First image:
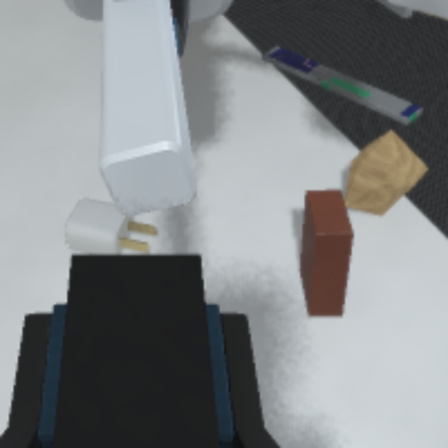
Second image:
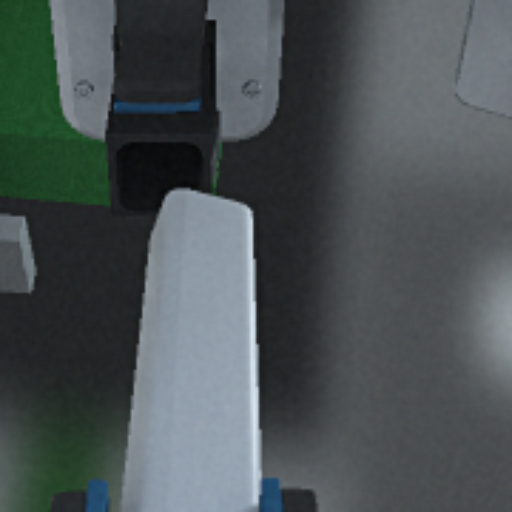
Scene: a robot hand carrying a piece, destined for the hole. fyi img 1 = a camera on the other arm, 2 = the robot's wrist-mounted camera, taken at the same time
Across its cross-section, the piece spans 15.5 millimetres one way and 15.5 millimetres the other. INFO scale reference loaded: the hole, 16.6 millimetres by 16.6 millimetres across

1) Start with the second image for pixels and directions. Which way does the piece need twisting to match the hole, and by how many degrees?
Counterclockwise, 17°
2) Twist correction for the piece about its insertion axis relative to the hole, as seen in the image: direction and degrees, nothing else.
counterclockwise 17°
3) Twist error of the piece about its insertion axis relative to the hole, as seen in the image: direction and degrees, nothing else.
clockwise 17°
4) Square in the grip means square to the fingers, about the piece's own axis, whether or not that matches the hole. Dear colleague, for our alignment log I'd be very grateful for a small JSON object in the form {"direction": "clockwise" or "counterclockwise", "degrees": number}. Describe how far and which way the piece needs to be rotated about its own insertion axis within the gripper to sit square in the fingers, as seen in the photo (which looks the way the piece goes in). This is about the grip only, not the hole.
{"direction": "counterclockwise", "degrees": 17}
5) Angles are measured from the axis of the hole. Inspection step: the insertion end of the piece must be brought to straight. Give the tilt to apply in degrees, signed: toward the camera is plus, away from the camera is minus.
-2°
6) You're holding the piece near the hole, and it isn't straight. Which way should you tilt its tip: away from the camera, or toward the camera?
away
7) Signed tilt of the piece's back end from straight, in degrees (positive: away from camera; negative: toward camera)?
+2°
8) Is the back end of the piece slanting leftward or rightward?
It slants leftward.
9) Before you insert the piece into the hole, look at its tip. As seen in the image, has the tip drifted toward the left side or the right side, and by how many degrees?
The right side, 2 degrees
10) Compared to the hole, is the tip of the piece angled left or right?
Right.
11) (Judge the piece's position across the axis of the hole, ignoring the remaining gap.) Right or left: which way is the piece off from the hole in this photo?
It's off to the right.
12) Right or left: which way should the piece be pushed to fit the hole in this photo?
It should be pushed to the left.
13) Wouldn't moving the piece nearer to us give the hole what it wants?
No
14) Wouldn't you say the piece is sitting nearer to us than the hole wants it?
Yes
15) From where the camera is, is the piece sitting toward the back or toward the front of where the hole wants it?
front
